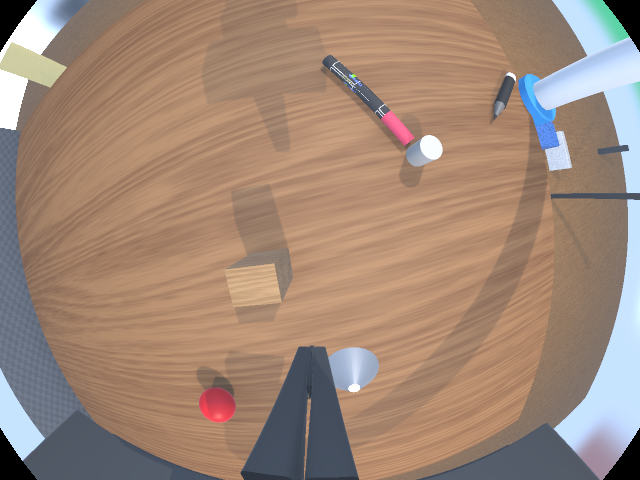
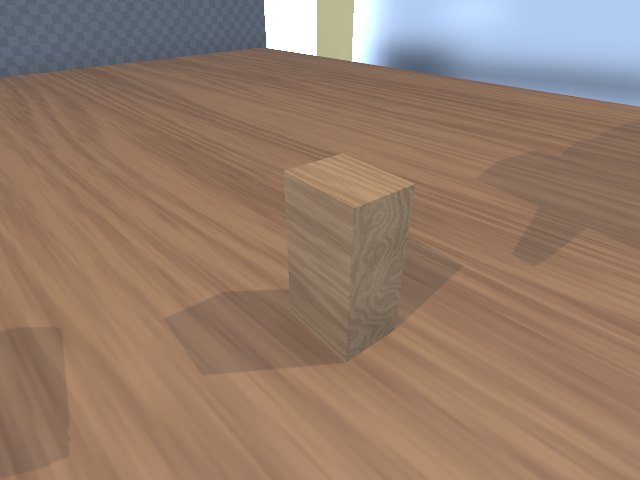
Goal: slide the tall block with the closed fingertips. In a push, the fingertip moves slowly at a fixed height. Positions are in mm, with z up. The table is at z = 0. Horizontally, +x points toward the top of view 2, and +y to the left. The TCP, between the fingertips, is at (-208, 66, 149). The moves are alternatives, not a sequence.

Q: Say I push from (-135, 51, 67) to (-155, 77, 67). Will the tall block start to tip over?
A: Yes.

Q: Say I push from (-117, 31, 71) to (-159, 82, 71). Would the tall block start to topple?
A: Yes.

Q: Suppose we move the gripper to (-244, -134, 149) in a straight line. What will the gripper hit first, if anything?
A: Nothing
